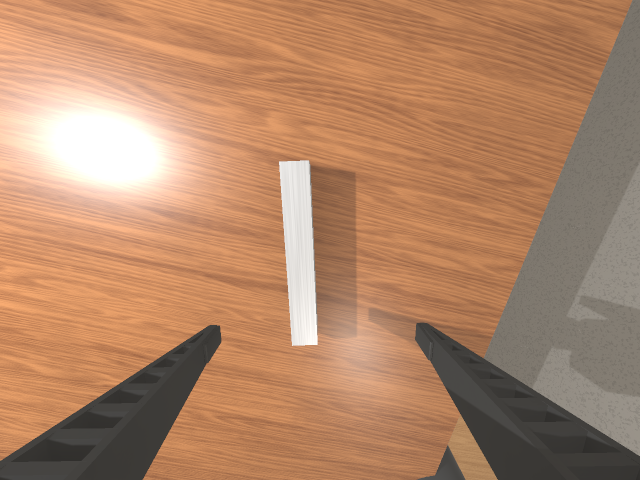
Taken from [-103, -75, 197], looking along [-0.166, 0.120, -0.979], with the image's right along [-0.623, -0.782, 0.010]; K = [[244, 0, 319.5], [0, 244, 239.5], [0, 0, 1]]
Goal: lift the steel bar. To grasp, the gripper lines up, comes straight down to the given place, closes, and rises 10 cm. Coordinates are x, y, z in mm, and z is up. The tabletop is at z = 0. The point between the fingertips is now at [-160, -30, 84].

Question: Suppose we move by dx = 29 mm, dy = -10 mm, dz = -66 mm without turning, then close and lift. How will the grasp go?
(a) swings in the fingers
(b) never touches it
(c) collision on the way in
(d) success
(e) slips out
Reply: d
